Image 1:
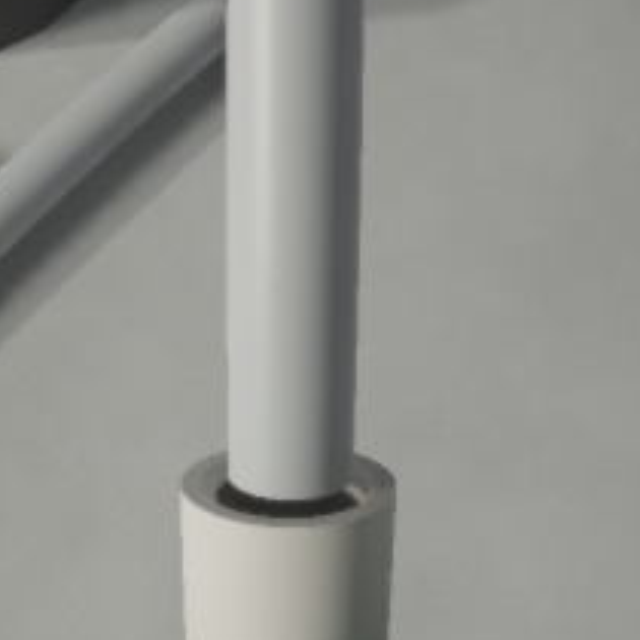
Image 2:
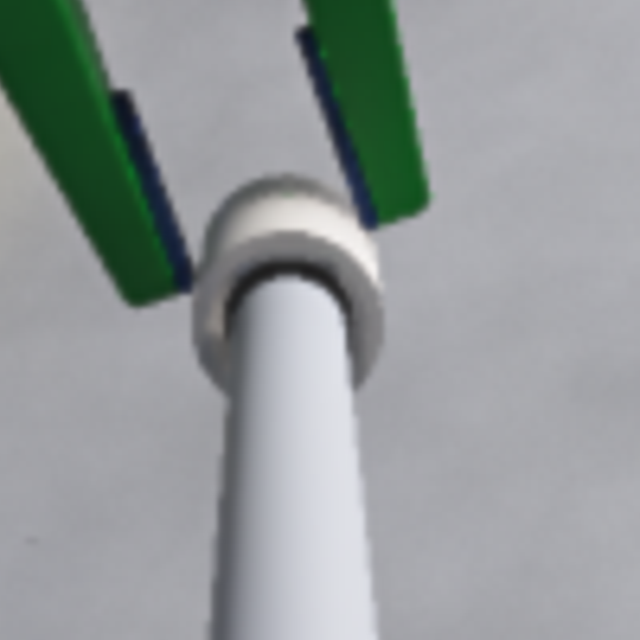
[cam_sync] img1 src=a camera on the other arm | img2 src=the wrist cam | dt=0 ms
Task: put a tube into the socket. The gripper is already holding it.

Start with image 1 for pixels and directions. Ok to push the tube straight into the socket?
Not yet. Move the tube 0.7 mm toward the camera. Then slide it straight in.
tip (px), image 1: [291, 474]
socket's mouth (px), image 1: [288, 481]
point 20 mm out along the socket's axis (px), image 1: [291, 256]
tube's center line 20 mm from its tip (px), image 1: [293, 250]
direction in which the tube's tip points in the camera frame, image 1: [-0.01, 0.96, 0.27]
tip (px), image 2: [288, 333]
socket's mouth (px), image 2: [287, 325]
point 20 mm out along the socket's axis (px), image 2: [288, 384]
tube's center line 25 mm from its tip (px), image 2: [289, 409]
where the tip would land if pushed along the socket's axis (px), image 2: [288, 332]
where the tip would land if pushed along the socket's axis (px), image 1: [291, 478]
